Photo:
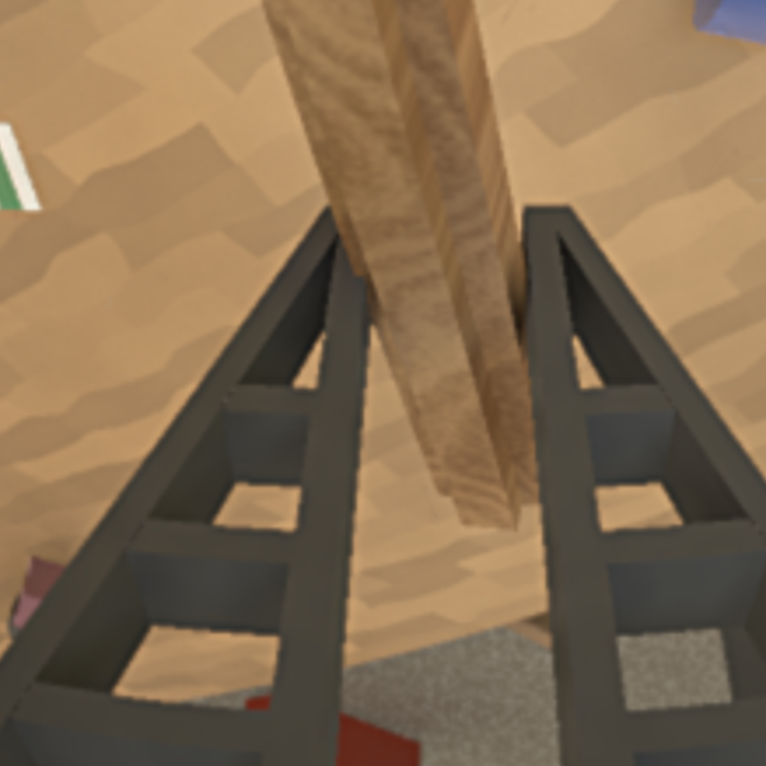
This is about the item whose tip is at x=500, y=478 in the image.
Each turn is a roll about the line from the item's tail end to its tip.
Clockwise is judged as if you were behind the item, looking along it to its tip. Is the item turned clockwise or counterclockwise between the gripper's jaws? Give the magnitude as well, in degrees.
Clockwise, 13 deg
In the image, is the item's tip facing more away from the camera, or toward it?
Away
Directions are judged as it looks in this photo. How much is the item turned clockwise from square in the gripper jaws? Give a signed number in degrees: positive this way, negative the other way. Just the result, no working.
13
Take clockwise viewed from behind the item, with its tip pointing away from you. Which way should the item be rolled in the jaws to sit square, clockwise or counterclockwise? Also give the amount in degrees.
Counterclockwise, 13 deg
